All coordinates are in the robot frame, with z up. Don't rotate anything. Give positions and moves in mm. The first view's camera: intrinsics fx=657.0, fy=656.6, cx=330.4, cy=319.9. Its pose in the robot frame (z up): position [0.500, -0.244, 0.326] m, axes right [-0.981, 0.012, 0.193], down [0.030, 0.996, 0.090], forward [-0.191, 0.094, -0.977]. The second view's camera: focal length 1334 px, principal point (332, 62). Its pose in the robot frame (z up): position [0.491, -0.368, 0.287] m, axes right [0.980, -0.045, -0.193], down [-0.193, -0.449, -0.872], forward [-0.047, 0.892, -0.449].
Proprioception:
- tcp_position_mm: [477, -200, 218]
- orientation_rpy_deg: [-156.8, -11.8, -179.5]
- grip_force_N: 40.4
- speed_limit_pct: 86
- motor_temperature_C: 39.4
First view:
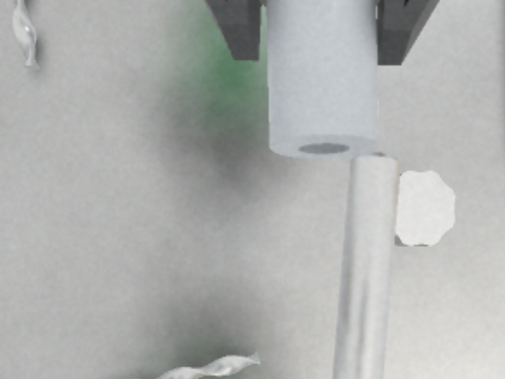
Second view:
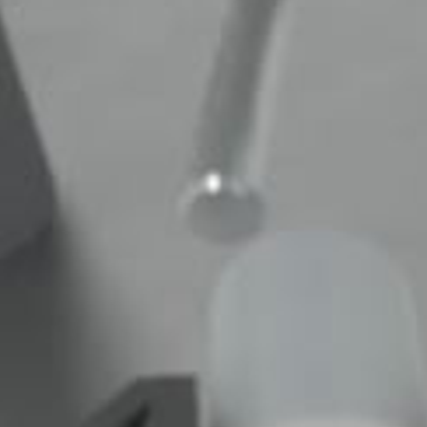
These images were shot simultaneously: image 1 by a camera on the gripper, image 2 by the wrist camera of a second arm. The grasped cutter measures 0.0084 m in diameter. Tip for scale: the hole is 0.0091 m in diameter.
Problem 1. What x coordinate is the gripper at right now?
477
